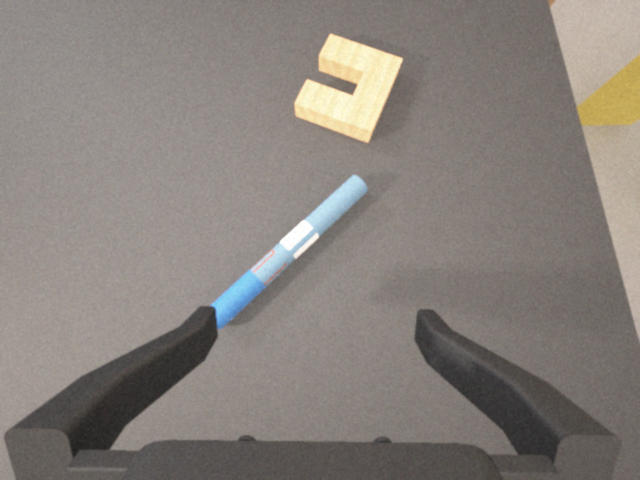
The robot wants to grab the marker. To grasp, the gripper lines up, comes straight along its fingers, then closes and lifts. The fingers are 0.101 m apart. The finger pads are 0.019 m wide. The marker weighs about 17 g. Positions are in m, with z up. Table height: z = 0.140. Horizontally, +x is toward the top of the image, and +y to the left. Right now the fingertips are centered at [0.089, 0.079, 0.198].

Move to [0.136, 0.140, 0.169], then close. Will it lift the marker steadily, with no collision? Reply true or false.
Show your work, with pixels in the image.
Open fingertips: [139, 245] and [300, 248]
Their height above the table: 0.029 m
Way in: clear.
Between the pads: nothing. They close 0.010 m short of it.
Answer: false

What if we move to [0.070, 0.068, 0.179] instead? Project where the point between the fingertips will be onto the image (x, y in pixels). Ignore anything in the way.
[335, 359]

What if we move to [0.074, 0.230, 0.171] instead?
[53, 350]

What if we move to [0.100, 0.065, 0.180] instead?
[340, 304]

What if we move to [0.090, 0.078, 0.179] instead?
[317, 321]

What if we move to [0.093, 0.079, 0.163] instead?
[316, 316]

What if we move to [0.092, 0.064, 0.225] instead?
[349, 316]

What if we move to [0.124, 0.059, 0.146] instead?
[345, 271]
